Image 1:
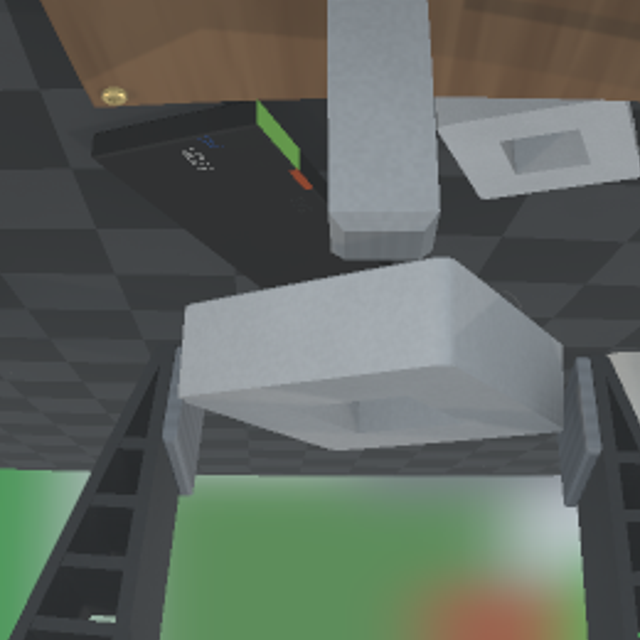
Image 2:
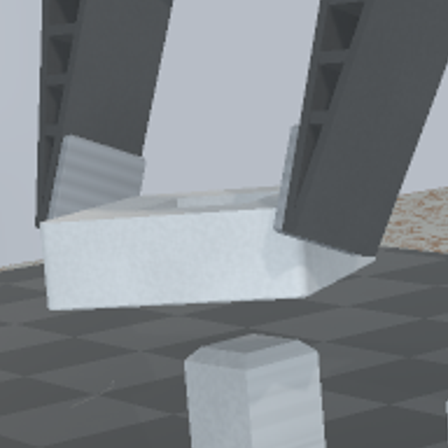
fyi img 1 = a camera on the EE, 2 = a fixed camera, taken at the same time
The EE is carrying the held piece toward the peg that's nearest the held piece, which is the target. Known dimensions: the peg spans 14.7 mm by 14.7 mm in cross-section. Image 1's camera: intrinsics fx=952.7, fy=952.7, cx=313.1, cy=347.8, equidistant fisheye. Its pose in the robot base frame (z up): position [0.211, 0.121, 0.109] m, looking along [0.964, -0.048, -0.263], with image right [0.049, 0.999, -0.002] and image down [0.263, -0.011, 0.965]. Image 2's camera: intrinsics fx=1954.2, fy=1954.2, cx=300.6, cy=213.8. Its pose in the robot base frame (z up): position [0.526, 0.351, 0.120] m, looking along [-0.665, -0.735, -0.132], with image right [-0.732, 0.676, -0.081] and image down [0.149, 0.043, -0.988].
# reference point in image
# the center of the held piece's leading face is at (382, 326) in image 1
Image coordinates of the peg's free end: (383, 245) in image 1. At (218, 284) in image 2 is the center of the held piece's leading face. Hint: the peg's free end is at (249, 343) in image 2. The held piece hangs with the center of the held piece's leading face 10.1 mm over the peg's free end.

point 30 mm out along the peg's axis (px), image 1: (387, 462)
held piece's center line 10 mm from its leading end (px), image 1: (381, 395)
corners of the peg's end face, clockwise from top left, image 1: (344, 231), (424, 230), (419, 259), (345, 259)
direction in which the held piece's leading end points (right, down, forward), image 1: [0.04, -0.96, 0.28]
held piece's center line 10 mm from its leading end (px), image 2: (212, 219)
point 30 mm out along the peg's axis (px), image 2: (233, 151)
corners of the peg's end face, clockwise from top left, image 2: (200, 346), (252, 333), (298, 339), (246, 353)
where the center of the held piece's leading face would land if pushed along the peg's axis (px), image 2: (224, 349)
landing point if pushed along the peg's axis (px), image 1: (381, 258)
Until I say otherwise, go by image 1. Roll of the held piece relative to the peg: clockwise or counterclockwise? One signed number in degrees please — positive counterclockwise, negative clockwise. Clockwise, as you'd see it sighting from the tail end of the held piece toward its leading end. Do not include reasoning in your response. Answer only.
30.8
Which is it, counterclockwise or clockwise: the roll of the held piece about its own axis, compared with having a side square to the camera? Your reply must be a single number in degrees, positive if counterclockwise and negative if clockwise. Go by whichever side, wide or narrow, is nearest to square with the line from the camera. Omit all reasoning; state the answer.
29.8
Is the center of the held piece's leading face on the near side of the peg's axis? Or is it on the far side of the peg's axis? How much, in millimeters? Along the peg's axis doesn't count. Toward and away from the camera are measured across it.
far side, 5 mm
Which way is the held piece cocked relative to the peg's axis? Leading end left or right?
right
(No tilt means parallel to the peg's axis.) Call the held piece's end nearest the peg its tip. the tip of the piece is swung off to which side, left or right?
right
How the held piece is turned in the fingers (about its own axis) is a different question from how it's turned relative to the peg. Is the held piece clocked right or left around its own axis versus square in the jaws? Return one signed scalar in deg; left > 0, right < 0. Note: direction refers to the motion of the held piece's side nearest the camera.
30.8
